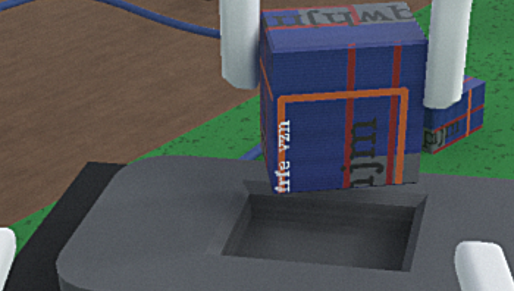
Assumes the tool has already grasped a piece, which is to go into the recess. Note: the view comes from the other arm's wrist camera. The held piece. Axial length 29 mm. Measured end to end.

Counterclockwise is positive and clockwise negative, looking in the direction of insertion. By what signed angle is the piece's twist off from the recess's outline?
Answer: +21°
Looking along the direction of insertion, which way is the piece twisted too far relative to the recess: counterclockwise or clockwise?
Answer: counterclockwise
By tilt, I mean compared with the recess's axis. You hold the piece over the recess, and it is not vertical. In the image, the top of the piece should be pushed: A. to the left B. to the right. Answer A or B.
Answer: A
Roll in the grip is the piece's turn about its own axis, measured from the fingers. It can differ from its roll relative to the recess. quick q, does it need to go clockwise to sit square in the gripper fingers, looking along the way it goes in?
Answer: yes
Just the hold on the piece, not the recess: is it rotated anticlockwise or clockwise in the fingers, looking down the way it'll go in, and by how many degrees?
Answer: Anticlockwise, 21°
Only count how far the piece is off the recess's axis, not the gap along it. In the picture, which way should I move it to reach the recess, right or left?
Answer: left
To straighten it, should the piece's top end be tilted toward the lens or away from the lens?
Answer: Away from the lens, 2 degrees.
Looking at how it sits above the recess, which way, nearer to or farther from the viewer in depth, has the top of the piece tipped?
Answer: Toward the viewer
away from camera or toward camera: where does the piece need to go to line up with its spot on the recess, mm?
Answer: toward camera, 6.8 mm
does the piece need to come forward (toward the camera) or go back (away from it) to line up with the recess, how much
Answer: forward, 6.8 mm
